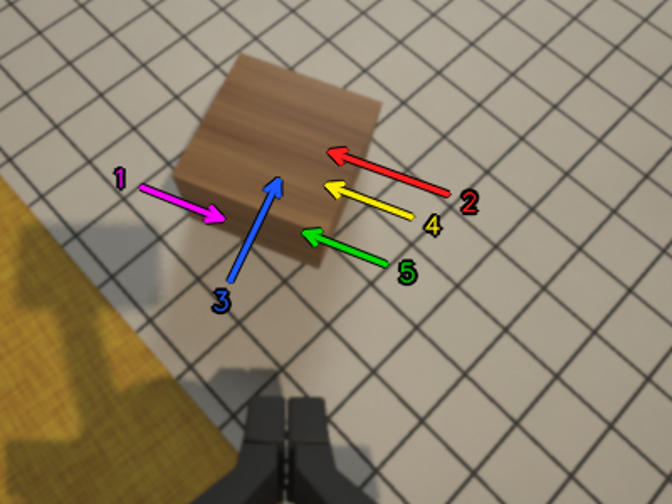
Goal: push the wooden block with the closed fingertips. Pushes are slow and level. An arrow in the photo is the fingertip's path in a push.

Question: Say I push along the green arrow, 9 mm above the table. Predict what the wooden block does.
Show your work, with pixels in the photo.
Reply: The push goes from (385, 264) to (305, 232).
In the photo, it goes mostly left.
The center of mass is at (280, 164). Projected to the push's height, it's at (280, 176).
The push's line passes below the center of mass.
Pushing left, below the center of mass, turns it clockwise.
Answer: It slides, and turns clockwise by about 20° (seen from above).
